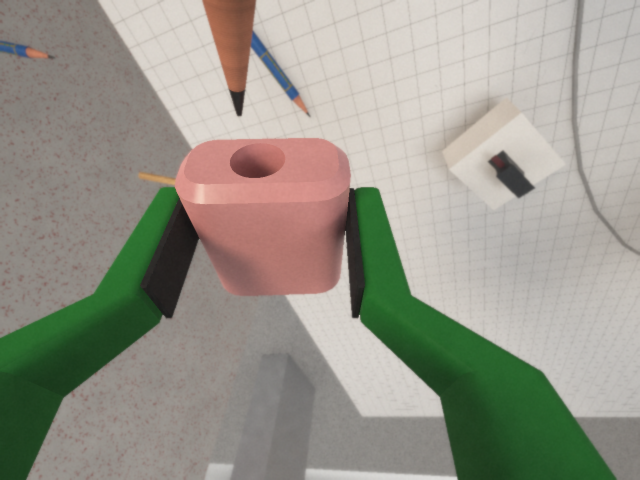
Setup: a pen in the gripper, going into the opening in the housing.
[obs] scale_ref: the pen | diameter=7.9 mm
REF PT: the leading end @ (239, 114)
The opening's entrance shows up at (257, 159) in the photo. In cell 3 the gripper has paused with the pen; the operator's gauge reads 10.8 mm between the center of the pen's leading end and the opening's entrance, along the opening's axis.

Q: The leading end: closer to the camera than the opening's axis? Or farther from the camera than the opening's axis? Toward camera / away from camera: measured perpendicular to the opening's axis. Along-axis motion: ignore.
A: closer
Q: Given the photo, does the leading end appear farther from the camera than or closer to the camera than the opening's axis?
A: closer
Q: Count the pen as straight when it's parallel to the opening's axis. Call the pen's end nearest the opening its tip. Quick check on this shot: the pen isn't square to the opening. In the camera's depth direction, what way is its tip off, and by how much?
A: Away from the camera, 9.3°
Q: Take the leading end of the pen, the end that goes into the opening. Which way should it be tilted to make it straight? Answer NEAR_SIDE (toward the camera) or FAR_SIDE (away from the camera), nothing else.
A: NEAR_SIDE
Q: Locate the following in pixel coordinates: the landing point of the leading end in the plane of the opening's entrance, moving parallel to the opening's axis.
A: (251, 172)
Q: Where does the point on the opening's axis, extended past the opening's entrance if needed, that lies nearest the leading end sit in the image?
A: (246, 102)
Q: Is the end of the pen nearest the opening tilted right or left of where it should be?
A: left
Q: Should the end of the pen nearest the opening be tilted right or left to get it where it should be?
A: right
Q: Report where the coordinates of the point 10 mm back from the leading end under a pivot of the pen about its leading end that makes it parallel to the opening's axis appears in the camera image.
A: (222, 38)
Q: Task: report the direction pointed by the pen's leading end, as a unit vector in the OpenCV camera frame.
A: [-0.15, 0.50, 0.85]
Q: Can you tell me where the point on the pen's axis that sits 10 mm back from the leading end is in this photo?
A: (233, 44)
